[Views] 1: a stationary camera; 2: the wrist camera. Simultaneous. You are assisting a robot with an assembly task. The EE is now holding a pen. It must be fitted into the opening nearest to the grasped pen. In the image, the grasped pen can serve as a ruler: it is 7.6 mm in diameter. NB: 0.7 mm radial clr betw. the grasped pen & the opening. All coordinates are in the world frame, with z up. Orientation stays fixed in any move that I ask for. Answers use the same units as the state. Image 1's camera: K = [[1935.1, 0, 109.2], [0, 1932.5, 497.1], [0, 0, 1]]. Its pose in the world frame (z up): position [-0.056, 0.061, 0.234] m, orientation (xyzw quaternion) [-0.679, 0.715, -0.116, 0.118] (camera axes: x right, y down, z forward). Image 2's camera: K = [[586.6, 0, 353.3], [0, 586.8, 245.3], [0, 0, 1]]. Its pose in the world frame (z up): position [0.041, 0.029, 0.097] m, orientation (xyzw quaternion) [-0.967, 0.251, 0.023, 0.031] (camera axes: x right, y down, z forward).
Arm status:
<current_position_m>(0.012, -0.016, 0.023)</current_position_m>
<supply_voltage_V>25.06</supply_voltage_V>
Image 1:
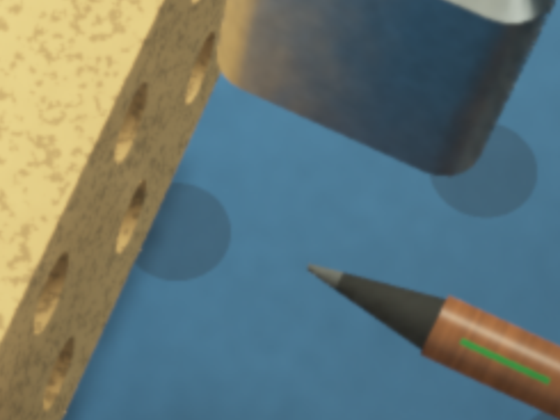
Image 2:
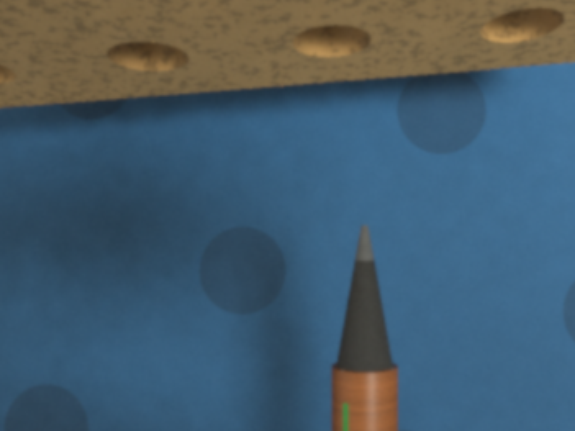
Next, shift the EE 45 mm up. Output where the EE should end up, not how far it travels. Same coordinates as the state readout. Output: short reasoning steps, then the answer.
Now at (0.012, -0.016, 0.023)
Move by (0.000, 0.000, 0.045)
x: 0.012 + 0.000 = 0.012
y: -0.016 + 0.000 = -0.016
z: 0.023 + 0.045 = 0.068
Answer: (0.012, -0.016, 0.068)
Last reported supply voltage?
25.06 V
